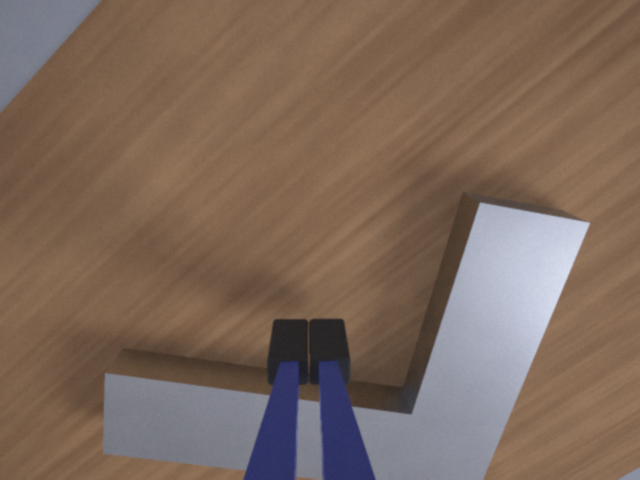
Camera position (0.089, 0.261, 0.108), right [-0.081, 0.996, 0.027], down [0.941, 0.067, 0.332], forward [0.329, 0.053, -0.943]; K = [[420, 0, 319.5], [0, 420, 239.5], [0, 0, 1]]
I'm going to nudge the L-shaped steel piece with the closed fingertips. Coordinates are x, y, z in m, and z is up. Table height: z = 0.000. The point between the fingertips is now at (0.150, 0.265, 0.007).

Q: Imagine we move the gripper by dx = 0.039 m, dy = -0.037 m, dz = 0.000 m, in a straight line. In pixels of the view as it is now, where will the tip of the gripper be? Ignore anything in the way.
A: (176, 435)

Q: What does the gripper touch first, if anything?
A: The L-shaped steel piece

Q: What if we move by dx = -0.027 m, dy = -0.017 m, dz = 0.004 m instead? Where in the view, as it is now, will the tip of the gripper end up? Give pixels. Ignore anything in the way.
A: (245, 239)

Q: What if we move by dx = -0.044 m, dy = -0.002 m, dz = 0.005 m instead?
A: (313, 172)

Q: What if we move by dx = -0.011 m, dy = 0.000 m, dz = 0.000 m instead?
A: (311, 295)

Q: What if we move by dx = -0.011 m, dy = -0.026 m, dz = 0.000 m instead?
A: (213, 287)
